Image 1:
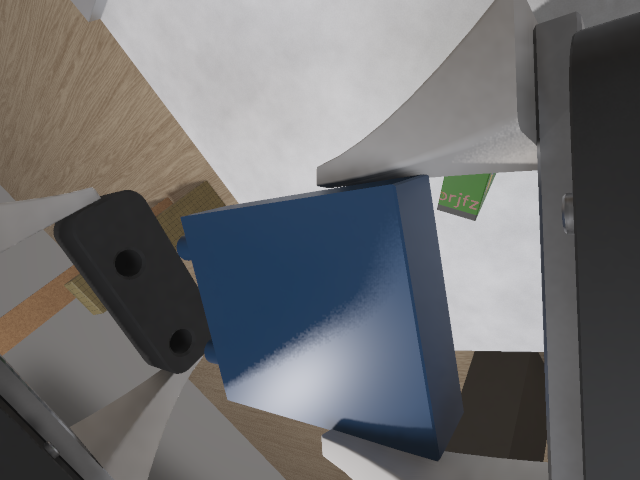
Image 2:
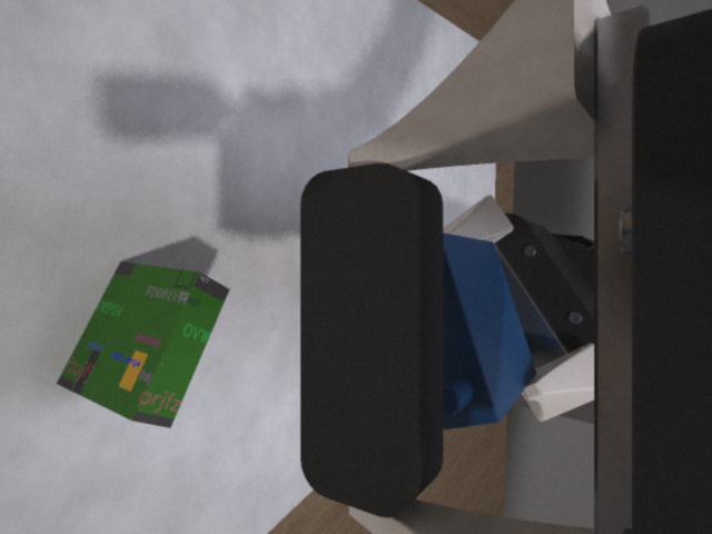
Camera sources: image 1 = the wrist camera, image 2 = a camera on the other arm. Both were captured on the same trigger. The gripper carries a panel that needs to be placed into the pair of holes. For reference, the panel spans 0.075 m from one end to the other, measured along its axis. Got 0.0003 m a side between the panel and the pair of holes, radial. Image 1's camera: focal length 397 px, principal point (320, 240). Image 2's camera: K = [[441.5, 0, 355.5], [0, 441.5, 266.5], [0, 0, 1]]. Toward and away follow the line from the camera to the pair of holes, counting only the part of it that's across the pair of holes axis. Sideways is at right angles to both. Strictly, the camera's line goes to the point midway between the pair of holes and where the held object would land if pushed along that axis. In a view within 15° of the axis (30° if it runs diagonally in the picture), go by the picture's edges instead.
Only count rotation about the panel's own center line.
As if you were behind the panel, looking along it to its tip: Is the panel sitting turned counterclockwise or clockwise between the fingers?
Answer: Counterclockwise
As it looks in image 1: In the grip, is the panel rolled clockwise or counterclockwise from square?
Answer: Counterclockwise
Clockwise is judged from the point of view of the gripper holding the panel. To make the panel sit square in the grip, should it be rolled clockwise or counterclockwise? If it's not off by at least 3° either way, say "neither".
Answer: Clockwise
